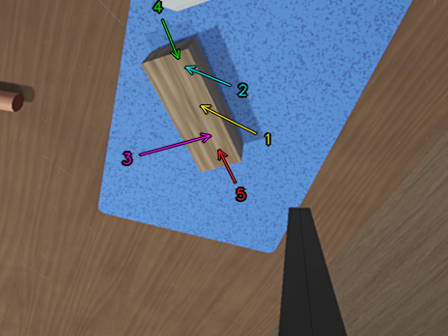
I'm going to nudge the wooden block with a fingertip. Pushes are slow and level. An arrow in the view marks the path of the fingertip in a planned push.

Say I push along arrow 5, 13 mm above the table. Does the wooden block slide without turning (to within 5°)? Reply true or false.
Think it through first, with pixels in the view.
The push goes from [235, 182] to [219, 150].
In the view, it goes mostly up.
The center of mass is at [198, 108].
The push's line passes through the center of mass.
Pushing up, through the center of mass, slides it with almost no turn.
Answer: true
